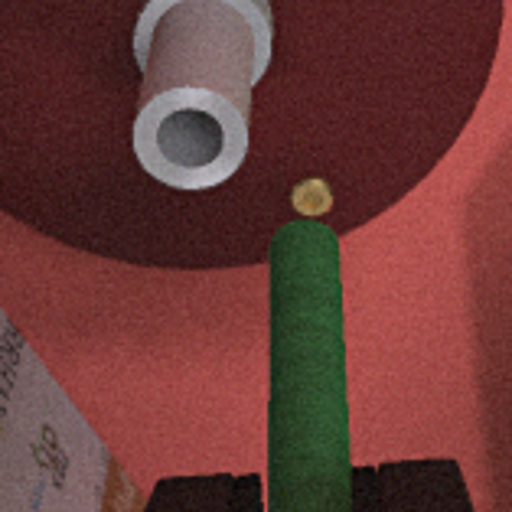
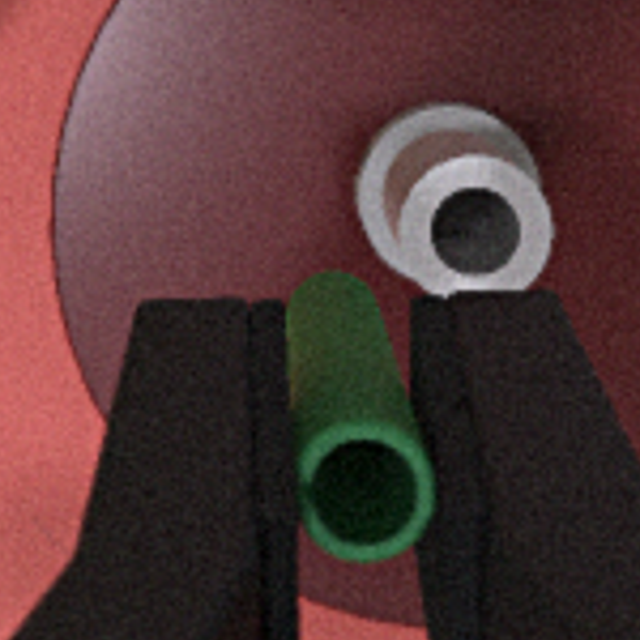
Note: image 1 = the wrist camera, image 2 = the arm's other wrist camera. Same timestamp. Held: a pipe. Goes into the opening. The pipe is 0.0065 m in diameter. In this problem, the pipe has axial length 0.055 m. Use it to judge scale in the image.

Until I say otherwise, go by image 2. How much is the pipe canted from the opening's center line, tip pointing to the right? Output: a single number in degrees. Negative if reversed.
1

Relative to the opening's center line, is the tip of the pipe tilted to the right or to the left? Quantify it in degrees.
1° right

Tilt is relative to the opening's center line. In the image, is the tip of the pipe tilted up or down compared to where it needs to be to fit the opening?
down

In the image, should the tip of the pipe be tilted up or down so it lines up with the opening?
up

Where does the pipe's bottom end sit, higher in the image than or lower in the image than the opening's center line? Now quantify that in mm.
2 mm lower

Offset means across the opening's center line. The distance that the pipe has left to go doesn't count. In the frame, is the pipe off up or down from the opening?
down
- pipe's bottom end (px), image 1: x=304, y=249
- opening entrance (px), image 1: x=190, y=138
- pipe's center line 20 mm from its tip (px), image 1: x=307, y=396
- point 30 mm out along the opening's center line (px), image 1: x=168, y=308
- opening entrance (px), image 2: x=475, y=231
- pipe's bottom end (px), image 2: x=333, y=317
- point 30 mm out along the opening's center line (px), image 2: x=521, y=294
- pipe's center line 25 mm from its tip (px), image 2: x=343, y=379
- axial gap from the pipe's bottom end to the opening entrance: 25 mm
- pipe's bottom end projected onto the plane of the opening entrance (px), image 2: x=319, y=261
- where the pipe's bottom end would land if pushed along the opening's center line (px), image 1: x=305, y=112

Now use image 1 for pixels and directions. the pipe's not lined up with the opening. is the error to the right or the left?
to the right

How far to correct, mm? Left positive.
12 mm
